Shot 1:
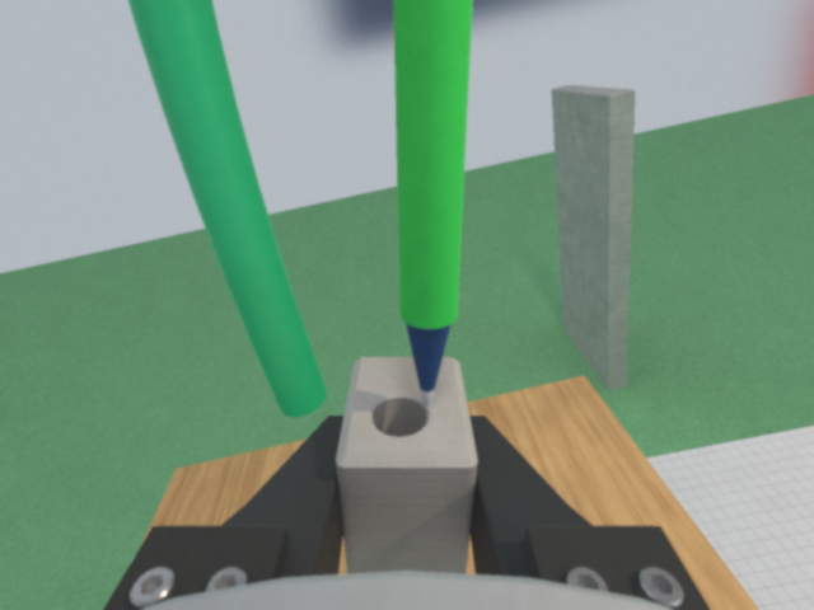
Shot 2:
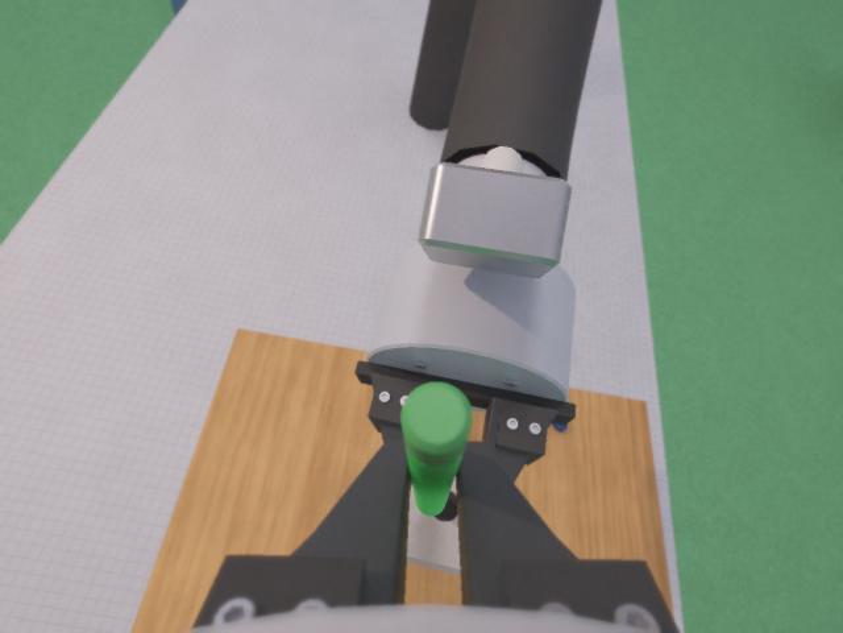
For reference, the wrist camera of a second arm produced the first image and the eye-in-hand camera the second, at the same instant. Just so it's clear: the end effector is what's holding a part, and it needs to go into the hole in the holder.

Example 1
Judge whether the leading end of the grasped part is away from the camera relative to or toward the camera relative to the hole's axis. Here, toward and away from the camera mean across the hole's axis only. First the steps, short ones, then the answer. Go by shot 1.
Leading end at [427, 408], hole at [399, 414]
Gap along the axis ≈ 0.2 mm
Pushed straight in, it lands at [427, 408]
Its miss has a component of 5.5 px away from the camera
Scale that way ≈ 3.91 px/mm
Offset = 5.5 / 3.91 = 1.4 mm
Answer: Away

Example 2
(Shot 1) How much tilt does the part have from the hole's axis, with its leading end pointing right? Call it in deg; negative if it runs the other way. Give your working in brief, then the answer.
Leading end at [427, 408]
50 mm back along its center line: [431, 107]
If it were straight, that would be at [434, 107]
The difference has a component of 3.7 px left
At about 7.8 px/mm, that's 3.7 / 7.8 = 0.5 mm
Its rear end leans asin(0.5 / 50) = 1° that way, so its leading end points right
Answer: 1

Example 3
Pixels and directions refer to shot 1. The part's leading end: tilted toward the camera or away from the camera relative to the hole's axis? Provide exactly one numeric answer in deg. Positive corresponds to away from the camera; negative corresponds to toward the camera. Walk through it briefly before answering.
Leading end at [427, 408]
50 mm back along its center line: [431, 107]
If it were straight, that would be at [434, 107]
The difference has a component of 0.5 px toward the camera
At about 0.58 px/mm, that's 0.5 / 0.58 = 0.9 mm
Its rear end leans asin(0.9 / 50) = 1° that way, so its leading end points away from the camera
Answer: 1
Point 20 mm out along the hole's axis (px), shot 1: [398, 315]
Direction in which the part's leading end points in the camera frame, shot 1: [0.01, 0.89, 0.45]
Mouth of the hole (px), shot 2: [445, 505]
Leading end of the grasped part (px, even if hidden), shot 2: [430, 506]
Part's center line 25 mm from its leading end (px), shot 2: [431, 497]
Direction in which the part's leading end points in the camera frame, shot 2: [0.01, 0.51, 0.86]
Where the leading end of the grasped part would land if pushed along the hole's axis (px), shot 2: [430, 506]

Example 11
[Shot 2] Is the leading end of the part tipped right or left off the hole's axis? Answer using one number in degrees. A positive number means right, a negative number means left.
-1

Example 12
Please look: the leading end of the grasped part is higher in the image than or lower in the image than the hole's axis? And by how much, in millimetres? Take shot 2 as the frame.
0.2 mm lower

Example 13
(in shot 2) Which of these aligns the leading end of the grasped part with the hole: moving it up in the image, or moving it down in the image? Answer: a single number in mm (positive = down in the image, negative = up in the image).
-0.2
